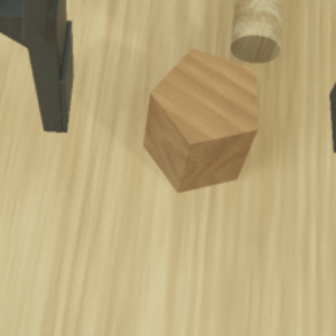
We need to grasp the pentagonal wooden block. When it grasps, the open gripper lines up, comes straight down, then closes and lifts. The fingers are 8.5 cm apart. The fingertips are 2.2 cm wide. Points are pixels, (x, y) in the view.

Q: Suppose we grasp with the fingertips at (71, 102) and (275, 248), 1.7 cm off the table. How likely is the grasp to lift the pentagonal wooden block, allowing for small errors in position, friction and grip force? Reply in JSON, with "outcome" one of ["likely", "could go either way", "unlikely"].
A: {"outcome": "could go either way"}
